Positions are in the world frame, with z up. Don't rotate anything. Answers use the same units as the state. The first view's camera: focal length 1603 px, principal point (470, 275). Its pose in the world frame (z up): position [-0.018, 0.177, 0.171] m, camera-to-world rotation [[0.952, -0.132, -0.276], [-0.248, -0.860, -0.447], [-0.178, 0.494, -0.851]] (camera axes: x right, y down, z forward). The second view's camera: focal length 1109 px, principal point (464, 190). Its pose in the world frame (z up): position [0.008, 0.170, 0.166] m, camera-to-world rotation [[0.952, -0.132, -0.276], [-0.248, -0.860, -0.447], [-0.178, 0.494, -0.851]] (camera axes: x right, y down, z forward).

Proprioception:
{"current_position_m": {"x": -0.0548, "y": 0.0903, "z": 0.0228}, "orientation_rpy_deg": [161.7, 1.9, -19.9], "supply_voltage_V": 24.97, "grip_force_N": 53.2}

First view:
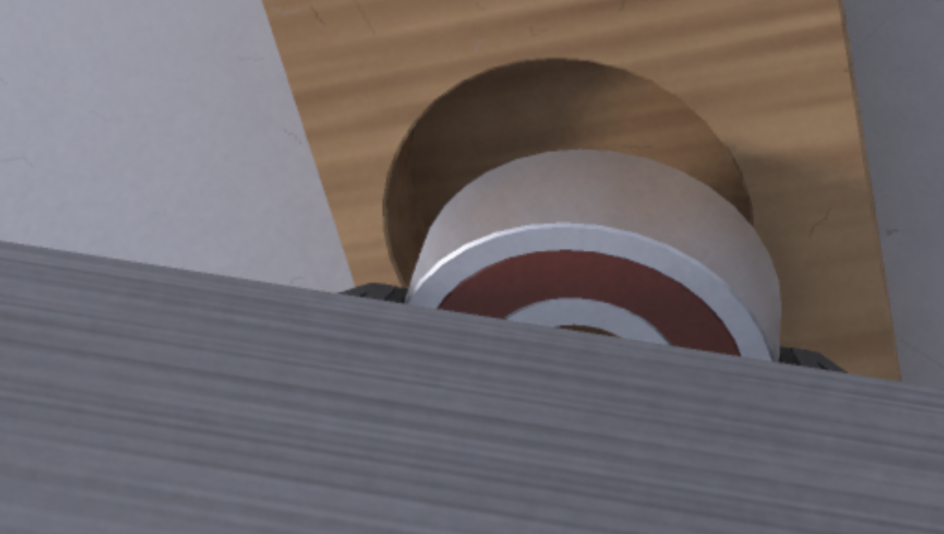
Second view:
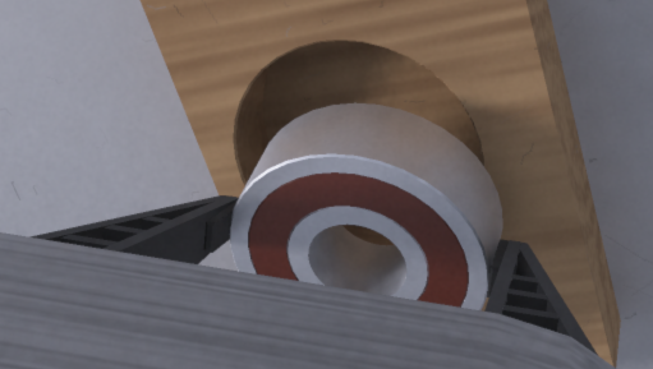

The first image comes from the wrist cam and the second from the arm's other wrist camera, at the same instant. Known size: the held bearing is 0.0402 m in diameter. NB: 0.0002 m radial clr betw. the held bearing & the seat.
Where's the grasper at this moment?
{"x": -0.0548, "y": 0.0903, "z": 0.0228}
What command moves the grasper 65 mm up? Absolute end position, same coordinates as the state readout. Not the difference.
{"x": -0.0548, "y": 0.0903, "z": 0.0878}
